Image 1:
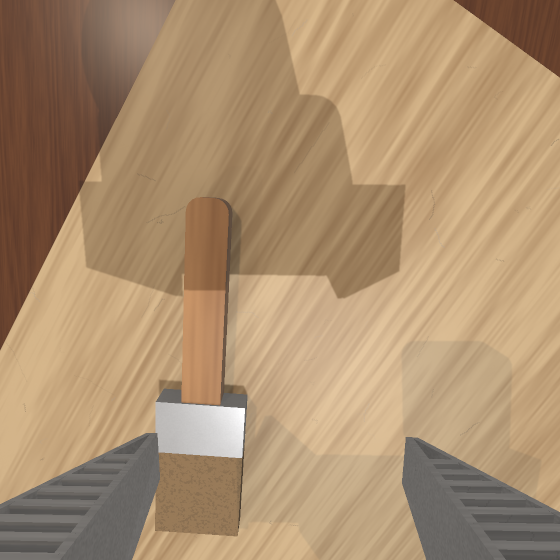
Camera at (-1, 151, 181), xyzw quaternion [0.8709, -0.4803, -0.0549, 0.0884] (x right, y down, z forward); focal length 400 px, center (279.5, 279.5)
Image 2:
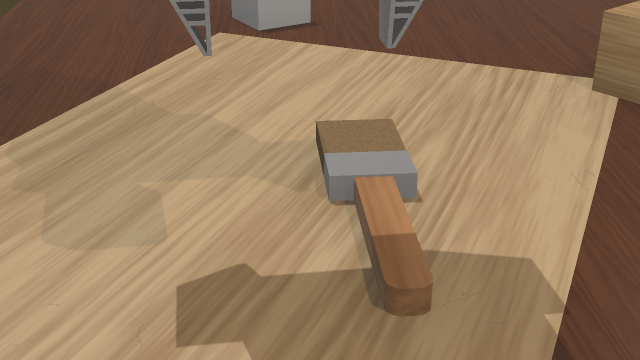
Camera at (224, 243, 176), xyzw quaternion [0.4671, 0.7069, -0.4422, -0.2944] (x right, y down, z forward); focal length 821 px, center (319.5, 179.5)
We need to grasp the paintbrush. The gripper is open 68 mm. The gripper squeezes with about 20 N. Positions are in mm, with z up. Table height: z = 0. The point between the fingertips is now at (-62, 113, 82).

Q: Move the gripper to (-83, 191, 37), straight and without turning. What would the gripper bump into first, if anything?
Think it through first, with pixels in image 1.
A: Path of the gripper's tip: (280, 458) to (77, 323)
Height above the table: 82 mm to 37 mm
Nothing is in the way.
Answer: Nothing
